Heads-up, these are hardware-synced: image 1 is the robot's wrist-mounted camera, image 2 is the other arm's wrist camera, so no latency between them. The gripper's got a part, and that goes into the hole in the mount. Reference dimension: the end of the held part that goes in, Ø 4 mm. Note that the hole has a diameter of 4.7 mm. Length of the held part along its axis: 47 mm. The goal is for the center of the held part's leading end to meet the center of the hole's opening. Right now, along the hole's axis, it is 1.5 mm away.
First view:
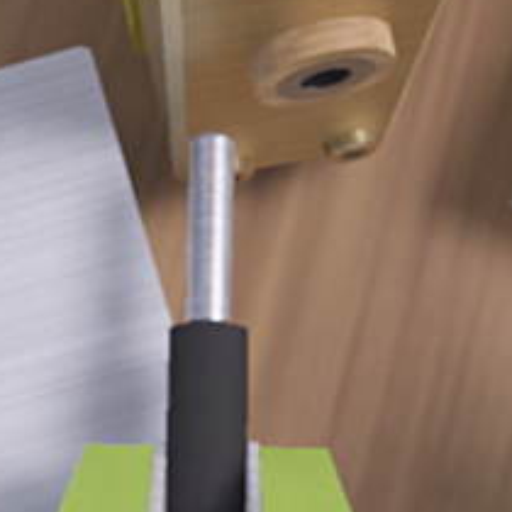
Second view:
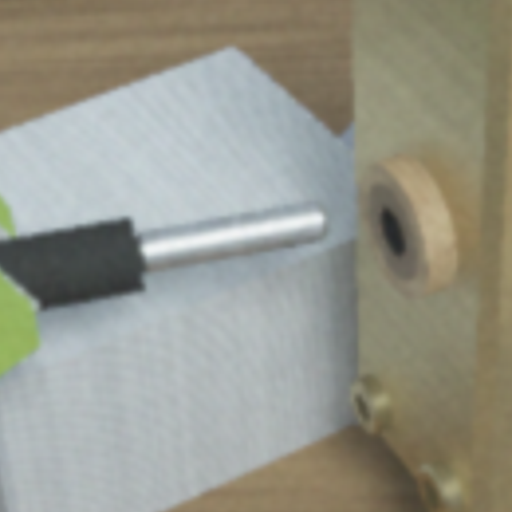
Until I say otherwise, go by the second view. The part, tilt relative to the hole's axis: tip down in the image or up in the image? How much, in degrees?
Down, 9 degrees

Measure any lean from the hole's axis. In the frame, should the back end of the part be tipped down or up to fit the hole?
down

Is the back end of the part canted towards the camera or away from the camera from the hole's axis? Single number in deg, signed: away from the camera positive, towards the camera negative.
10

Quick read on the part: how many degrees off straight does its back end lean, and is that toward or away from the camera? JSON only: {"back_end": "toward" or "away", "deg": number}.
{"back_end": "away", "deg": 10}

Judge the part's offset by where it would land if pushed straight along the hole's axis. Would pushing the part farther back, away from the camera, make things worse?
Yes

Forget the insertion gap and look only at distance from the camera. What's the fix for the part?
Move it toward the camera.
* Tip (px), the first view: (212, 136)
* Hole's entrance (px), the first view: (325, 78)
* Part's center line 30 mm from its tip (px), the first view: (206, 464)
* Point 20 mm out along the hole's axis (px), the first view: (377, 295)
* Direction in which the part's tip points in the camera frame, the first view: [0.02, -0.98, 0.19]
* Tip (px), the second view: (324, 219)
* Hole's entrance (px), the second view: (392, 232)
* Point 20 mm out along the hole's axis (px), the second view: (188, 304)
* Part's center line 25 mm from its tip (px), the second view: (62, 267)
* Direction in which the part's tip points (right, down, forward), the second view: [0.97, -0.19, 0.12]
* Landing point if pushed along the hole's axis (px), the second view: (338, 215)
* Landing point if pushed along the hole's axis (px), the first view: (209, 121)

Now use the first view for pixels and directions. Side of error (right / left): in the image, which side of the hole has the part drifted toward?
Left

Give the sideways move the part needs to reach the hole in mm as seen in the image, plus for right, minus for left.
+11.1 mm
